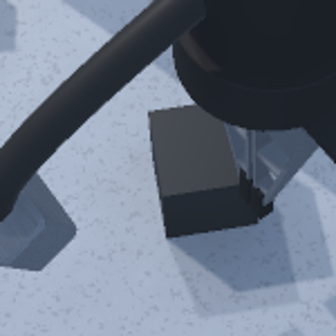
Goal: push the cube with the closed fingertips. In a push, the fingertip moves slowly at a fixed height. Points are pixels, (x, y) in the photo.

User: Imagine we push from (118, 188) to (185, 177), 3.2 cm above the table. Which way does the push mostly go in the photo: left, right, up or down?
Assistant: right

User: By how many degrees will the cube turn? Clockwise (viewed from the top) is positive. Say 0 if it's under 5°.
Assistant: -23
